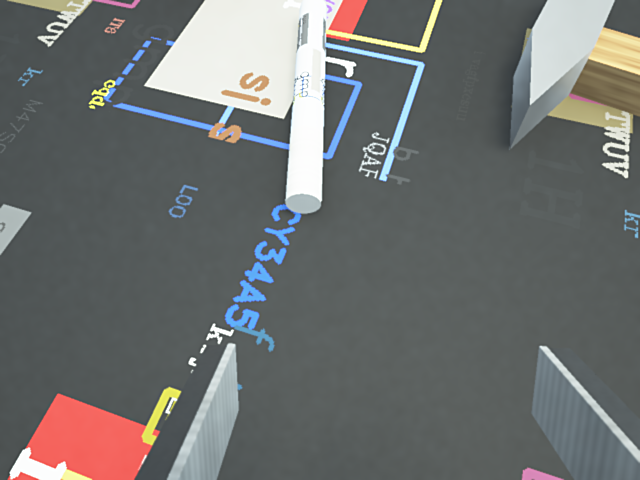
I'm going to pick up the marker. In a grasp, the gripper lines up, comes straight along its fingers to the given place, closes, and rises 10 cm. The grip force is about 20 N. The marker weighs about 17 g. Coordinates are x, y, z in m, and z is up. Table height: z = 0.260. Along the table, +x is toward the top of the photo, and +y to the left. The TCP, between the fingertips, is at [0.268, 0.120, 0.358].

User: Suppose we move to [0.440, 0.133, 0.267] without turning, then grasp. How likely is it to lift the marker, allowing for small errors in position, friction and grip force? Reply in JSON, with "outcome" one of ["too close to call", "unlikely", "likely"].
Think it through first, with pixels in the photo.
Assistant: Open fingertips: [268, 96] and [379, 95]
Their height above the table: 0.007 m
Way in: clear.
The fingers overlap it by 0.019 m from their tips.
Width at the pads: 0.016 m
Once gripped, the pads press on it head-on.
Weight: about 17 g
Center of mass: [308, 93]
The pads can hold that.
Answer: {"outcome": "likely"}
